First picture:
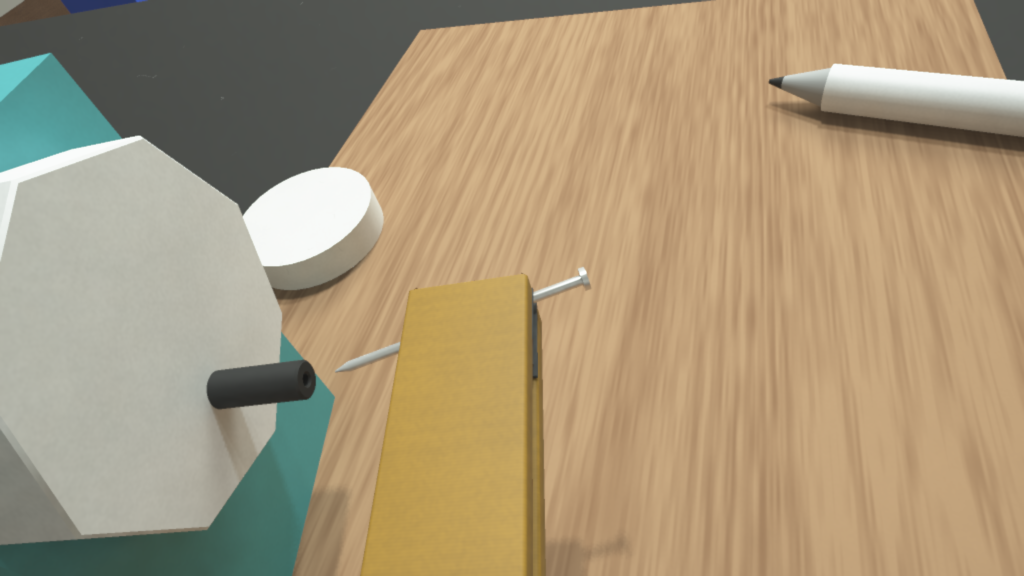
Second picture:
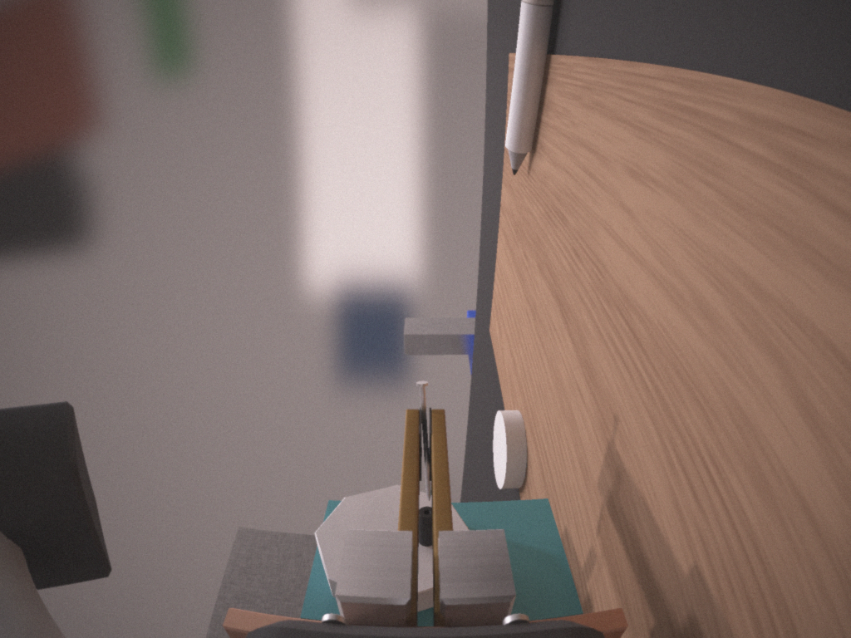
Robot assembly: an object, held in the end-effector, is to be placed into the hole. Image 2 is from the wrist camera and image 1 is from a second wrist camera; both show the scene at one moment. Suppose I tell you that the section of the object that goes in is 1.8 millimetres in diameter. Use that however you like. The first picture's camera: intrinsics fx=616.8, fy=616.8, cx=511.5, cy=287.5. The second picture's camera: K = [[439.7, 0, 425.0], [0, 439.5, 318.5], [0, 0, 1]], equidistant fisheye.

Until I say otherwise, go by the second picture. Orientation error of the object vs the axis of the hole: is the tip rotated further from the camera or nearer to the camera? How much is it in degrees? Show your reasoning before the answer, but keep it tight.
Tip at (429, 500)
30 mm back along its center line: (424, 427)
If it were straight, that would be at (429, 437)
The difference has a component of 12.4 px further from the camera
At about 1.67 px/mm, that's 12.4 / 1.67 = 7.4 mm
Its tail end leans asin(7.4 / 30) = 14° that way, so its tip points nearer to the camera
=> 14° nearer

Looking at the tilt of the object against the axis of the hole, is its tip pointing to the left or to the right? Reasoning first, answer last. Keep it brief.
Tip at (429, 500)
30 mm back along its center line: (424, 427)
If it were straight, that would be at (429, 437)
The difference has a component of 5.0 px to the left
At about 2.92 px/mm, that's 5.0 / 2.92 = 1.7 mm
Its tail end leans asin(1.7 / 30) = 3° that way, so its tip points to the right
=> Right

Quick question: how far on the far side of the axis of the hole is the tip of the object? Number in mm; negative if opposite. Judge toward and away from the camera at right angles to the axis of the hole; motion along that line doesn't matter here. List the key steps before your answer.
The second picture: tip at (429, 500), hole at (427, 511)
The first picture: tip at (335, 371), hole at (307, 379)
Let g be the gap along the axis, d the offset away from the second picture's camera, and s the offset to the right in the second picture
s ≈ 0.8 mm
In the second picture it looks 4.2 mm out along the axis: 0.7 g + 0.72 d = 4.2
In the first picture it looks -0.8 mm across the axis (down is positive): -0.8 d + 0.6 s = -0.8
Solving: g = 4.4 mm, d = 1.6 mm
=> 1.6
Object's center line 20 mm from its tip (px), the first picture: (442, 331)
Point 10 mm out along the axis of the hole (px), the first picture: (361, 373)
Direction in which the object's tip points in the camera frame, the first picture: [-0.94, 0.35, 0.05]
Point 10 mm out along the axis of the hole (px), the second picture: (427, 493)
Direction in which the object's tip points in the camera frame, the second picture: [0.05, 0.99, 0.11]
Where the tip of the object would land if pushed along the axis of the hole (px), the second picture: (429, 509)
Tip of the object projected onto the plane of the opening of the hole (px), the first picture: (311, 374)
